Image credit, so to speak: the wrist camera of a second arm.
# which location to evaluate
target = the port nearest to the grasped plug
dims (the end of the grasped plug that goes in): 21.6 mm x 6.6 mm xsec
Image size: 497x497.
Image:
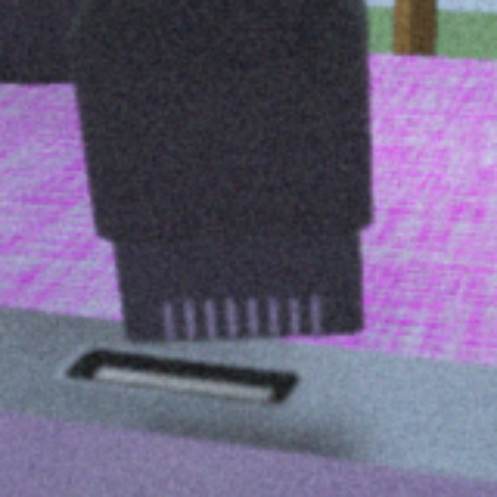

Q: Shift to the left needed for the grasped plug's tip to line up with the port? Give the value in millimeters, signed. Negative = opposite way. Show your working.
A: Bottom at [245, 324], port at [181, 376]
Gap along the axis ≈ 5.9 mm
Pushed straight in, it lands at [248, 382]
Its miss has a component of 66.1 px to the right
Scale that way ≈ 10.71 px/mm
Offset = 66.1 / 10.71 = 6.2 mm
=> 6.2
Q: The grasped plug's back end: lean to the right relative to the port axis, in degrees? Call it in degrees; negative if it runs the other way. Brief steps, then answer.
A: Bottom at [245, 324]
20 mm back along its center line: [227, 105]
If it were straight, that would be at [237, 102]
The difference has a component of 9.9 px to the left
At about 12.05 px/mm, that's 9.9 / 12.05 = 0.8 mm
Its back end leans asin(0.8 / 20) = 2° that way, so its bottom points to the right
=> -2
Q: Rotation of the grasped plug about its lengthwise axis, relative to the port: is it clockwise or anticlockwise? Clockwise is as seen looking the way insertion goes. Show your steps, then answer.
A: Across its bottom, its midline runs from [127, 328] to [364, 319]
Matched to the port, that would run from [136, 313] to [360, 335]
So it's rolled about 17° anticlockwise
=> anticlockwise
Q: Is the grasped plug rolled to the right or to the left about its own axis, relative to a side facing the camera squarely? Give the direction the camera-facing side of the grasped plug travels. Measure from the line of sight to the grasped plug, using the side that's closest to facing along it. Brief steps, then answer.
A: Across its bottom, its midline runs from [127, 328] to [364, 319]
Square to the camera, that would run from [127, 333] to [363, 315]
So it's rolled about 5° to the left
=> left
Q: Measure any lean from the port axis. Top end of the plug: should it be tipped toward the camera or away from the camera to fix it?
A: away
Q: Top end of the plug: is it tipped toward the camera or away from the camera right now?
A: toward
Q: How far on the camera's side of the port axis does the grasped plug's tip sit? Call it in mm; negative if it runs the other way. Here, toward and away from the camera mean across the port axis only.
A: 2.1
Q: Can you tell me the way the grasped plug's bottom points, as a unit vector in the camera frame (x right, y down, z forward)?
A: [0.04, 0.82, 0.56]
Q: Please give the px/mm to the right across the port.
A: 10.7
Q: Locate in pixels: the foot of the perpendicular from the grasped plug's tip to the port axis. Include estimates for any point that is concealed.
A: [177, 317]
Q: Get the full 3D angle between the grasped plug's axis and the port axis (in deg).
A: 3
